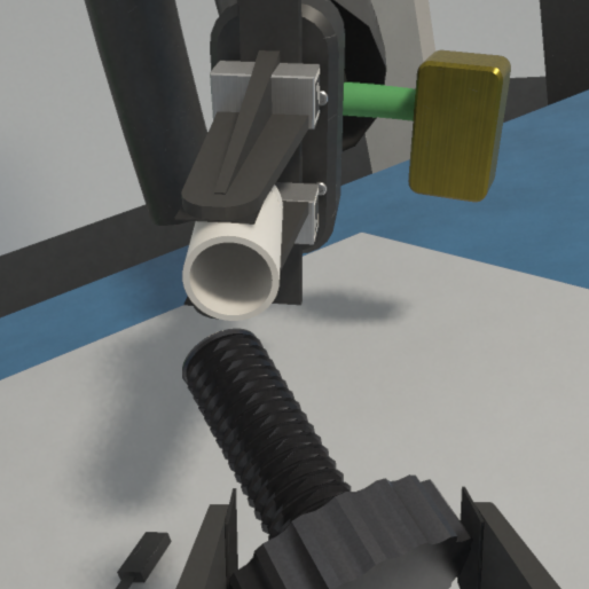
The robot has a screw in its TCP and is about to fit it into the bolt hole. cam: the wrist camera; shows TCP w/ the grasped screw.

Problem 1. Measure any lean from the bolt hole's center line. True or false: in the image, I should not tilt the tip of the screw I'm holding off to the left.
True
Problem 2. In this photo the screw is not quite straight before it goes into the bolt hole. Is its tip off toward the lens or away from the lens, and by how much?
Toward the lens, 12.3°
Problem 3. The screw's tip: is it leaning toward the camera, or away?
toward
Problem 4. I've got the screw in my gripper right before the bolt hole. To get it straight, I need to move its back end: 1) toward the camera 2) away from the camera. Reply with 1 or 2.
1
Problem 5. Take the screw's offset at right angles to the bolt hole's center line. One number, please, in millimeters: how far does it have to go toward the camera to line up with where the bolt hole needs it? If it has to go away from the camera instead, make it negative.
+4 mm
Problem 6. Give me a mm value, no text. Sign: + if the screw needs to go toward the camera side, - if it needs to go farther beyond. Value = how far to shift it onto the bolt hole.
4
